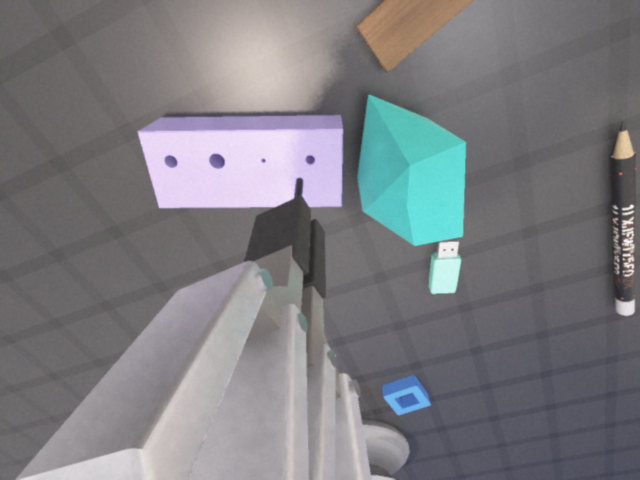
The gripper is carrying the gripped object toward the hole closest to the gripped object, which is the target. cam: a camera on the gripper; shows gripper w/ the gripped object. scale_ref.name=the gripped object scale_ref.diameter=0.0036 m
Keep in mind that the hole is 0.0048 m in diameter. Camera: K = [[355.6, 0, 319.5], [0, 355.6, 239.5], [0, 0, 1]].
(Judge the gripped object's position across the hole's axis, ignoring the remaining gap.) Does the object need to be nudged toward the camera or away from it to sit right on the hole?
Toward it
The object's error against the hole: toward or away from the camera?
Away
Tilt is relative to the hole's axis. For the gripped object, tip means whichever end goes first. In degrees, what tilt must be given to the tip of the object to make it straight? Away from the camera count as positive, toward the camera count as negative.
+5°
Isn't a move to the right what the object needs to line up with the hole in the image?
Yes
